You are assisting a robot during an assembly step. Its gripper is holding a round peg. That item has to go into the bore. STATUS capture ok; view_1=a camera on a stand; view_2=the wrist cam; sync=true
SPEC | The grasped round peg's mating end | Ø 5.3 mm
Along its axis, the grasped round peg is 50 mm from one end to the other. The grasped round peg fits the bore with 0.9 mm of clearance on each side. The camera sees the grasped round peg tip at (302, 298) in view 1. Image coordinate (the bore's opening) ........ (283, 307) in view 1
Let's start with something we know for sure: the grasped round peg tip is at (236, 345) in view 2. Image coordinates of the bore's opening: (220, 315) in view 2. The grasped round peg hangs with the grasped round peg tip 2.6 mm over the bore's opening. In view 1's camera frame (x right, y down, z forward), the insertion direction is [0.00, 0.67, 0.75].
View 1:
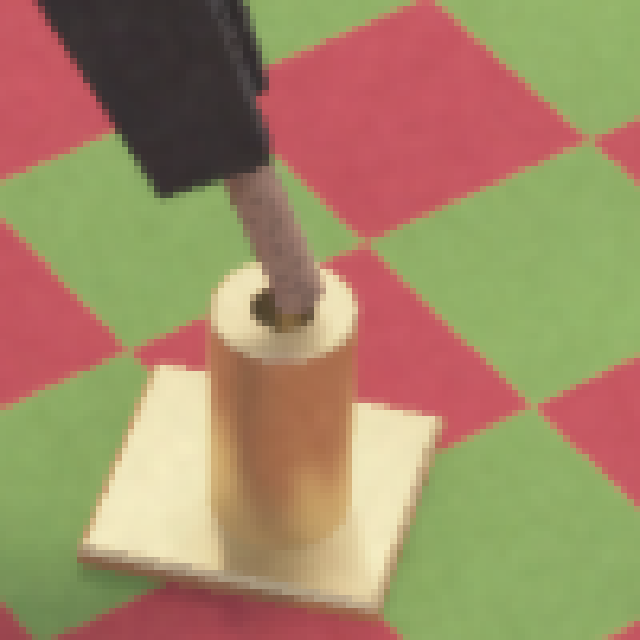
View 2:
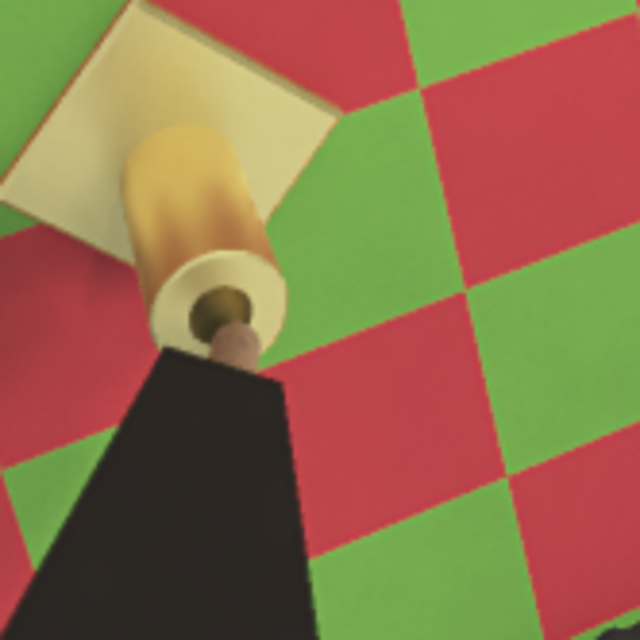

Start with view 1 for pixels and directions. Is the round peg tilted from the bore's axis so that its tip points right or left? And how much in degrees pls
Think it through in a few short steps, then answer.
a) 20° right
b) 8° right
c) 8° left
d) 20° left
Tip at (302, 298)
10 mm back along its center line: (269, 222)
If it were straight, that would be at (304, 223)
The difference has a component of 34.6 px left
At about 10.17 px/mm, that's 34.6 / 10.17 = 3.4 mm
Its tail end leans asin(3.4 / 10) = 20° that way, so its tip points right
Answer: a

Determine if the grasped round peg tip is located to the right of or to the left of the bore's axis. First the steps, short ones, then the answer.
Tip at (302, 298), bore at (283, 307)
Gap along the axis ≈ 2.6 mm
Pushed straight in, it lands at (302, 317)
Its miss has a component of 18.9 px right
Scale that way ≈ 9.95 px/mm
Offset = 18.9 / 9.95 = 1.9 mm
Answer: right

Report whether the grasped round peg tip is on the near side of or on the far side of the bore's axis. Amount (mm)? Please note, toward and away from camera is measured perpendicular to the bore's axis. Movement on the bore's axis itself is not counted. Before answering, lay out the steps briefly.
View 1: tip at (302, 298), bore at (283, 307)
View 2: tip at (236, 345), bore at (220, 315)
Let g be the gap along the axis, d the offset away from view 1's camera, and s the offset to the right in view 1
s ≈ 1.9 mm
In view 1 it looks 0.9 mm out along the axis: 0.73 g + 0.68 d = 0.9
In view 2 it looks 3.4 mm out along the axis: 0.6 g - 0.65 d + 0.47 s = 3.4
Solving: g = 2.6 mm, d = -1.5 mm
Answer: near side, 1.5 mm
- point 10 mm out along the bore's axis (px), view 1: (284, 233)
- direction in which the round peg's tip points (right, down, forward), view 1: [0.34, 0.69, 0.64]
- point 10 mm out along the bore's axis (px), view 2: (238, 376)
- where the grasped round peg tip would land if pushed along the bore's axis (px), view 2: (232, 330)

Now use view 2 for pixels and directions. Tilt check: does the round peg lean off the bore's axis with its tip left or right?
right
